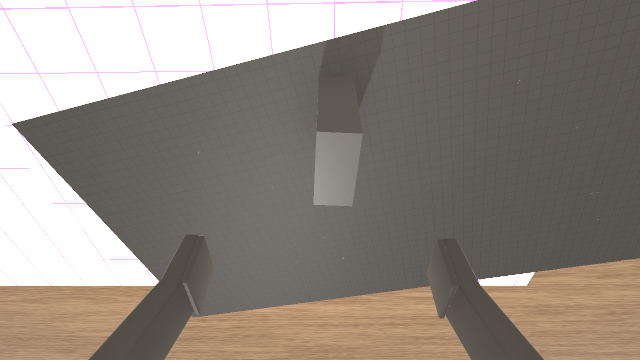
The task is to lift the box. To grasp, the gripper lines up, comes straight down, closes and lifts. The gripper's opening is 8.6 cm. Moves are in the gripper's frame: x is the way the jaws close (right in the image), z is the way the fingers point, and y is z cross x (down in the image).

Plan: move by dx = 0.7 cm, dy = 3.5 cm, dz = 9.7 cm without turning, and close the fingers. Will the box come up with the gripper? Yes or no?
No

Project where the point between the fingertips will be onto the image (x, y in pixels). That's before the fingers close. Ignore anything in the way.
(332, 171)

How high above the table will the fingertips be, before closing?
9.0 cm

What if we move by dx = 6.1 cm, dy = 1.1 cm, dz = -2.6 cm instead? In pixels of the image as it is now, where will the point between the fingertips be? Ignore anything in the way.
(493, 335)

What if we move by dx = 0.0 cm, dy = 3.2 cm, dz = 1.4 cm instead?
(320, 272)
